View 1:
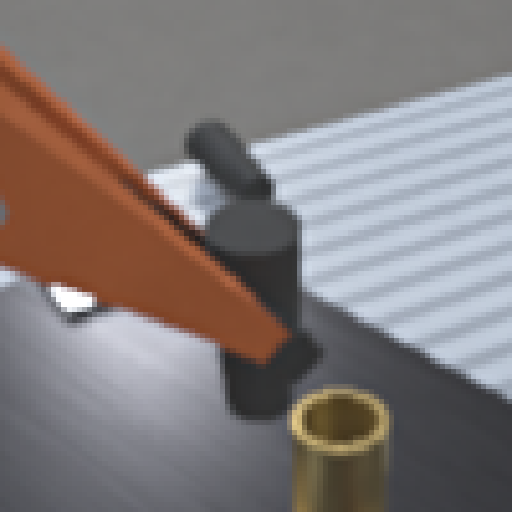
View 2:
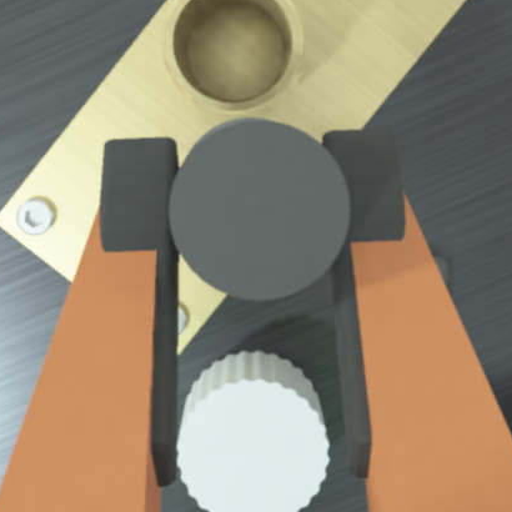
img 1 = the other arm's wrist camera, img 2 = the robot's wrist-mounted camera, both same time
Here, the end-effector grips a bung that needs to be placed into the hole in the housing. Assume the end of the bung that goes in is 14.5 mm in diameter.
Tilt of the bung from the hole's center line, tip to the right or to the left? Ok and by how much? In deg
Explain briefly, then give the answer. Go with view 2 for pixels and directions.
Tip at (243, 173)
30 mm back along its center line: (256, 203)
If it were straight, that would be at (242, 199)
The difference has a component of 14.1 px to the right
At about 11.13 px/mm, that's 14.1 / 11.13 = 1.3 mm
Its top leans asin(1.3 / 30) = 2° that way, so its tip points to the left
So: 2 degrees left

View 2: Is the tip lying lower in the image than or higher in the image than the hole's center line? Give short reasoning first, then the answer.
Tip at (243, 173), hole at (232, 42)
Gap along the axis ≈ 10.0 mm
Pushed straight in, it lands at (243, 167)
Its miss has a component of 125.0 px toward the bottom of the picture
Scale that way ≈ 8.06 px/mm
Offset = 125.0 / 8.06 = 15.5 mm
So: lower
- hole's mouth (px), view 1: (340, 419)
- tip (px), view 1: (259, 401)
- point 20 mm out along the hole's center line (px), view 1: (339, 328)
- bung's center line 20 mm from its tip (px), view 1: (256, 307)
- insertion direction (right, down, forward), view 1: [-0.05, 0.78, 0.62]
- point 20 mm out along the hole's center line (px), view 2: (230, 35)
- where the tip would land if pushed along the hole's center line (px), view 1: (261, 446)
